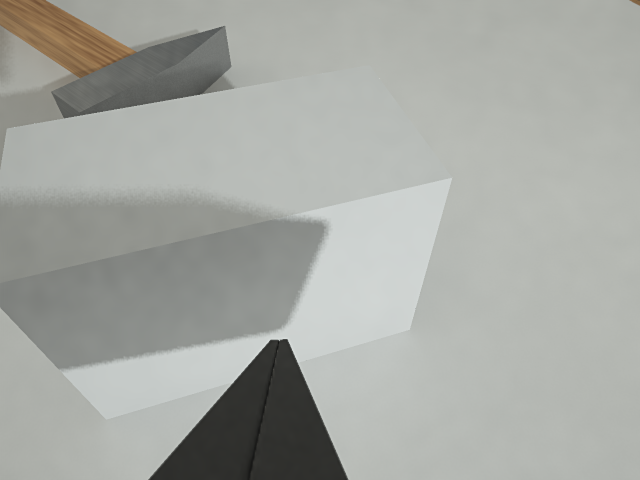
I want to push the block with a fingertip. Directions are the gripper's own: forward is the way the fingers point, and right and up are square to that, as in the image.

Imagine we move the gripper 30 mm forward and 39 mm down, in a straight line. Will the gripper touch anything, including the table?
No.

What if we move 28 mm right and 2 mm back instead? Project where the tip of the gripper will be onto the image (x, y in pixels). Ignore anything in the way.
[386, 355]

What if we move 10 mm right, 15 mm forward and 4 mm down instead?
[319, 344]

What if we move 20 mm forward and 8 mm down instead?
[285, 348]

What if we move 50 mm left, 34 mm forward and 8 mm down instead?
[138, 330]
